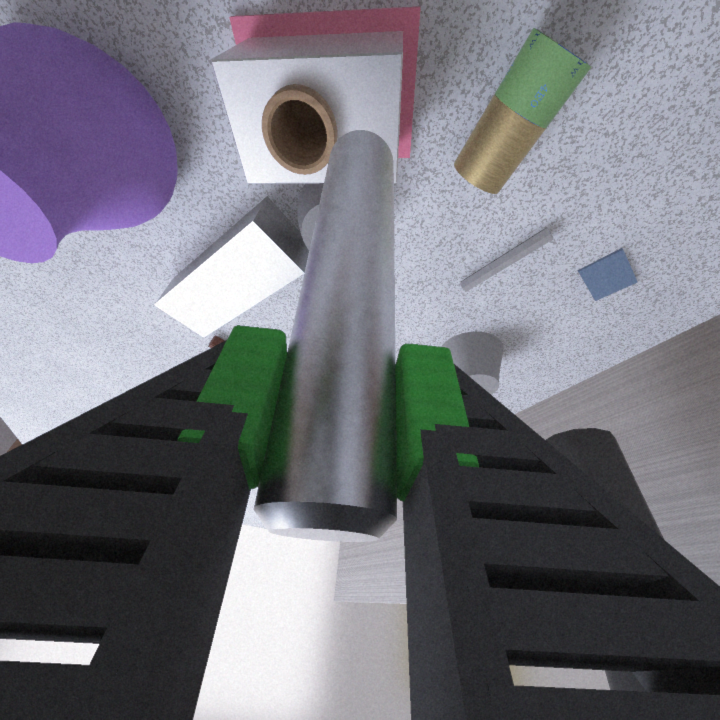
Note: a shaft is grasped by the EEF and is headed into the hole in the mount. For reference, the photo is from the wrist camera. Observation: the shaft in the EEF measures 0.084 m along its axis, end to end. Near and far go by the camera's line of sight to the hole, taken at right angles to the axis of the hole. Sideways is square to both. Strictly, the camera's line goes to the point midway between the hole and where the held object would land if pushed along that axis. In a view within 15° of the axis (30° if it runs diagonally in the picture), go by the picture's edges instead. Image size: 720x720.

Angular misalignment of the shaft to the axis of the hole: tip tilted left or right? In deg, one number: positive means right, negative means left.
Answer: -4
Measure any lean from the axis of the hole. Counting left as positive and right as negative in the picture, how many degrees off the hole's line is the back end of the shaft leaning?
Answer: -4°
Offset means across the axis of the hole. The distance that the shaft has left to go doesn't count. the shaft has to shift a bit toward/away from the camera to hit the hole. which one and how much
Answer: away, 19.1 mm
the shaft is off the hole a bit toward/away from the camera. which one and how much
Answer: toward, 19.1 mm
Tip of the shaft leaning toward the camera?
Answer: Yes
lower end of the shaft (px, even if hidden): (361, 162)
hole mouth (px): (298, 135)
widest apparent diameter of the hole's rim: 68 px
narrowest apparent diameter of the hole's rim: 54 px
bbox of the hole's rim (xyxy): [270, 100, 326, 166]
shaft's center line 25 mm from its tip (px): (355, 221)
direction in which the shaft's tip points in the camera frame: [0.05, -0.83, 0.56]
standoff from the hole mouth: 42.3 mm
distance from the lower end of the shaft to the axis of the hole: 27.0 mm
